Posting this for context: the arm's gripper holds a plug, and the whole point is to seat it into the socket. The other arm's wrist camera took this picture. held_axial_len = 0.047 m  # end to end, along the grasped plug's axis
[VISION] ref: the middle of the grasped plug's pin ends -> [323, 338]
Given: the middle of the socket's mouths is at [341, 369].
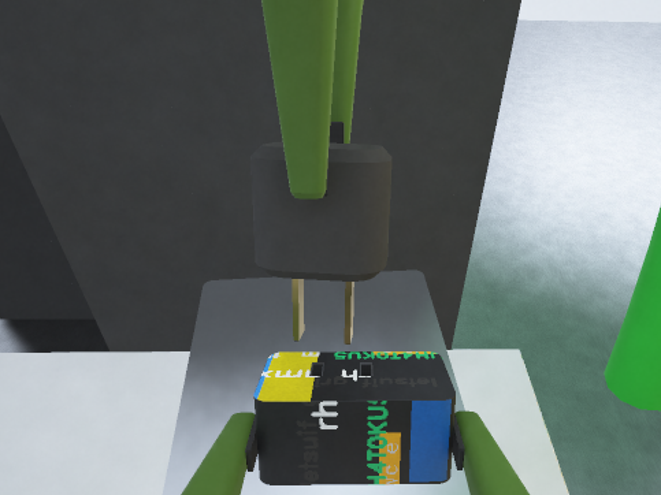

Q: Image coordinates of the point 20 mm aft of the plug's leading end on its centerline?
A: [323, 262]

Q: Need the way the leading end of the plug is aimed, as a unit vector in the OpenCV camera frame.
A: [-0.03, 0.94, 0.34]

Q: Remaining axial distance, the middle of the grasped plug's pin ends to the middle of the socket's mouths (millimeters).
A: 9 mm

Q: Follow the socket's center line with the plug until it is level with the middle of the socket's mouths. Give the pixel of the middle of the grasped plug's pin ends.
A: [324, 369]

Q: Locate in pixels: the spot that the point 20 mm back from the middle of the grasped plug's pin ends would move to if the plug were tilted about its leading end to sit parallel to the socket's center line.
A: [322, 261]

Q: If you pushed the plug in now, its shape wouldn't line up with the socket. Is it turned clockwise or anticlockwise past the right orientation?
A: It's turned clockwise past it.

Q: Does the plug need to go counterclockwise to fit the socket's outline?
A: Yes

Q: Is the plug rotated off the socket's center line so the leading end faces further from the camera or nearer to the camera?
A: further

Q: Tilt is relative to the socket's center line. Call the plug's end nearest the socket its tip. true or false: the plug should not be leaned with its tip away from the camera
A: true

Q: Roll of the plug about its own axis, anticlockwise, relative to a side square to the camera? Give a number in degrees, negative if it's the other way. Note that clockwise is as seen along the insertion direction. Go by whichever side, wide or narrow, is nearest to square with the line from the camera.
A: -9.1
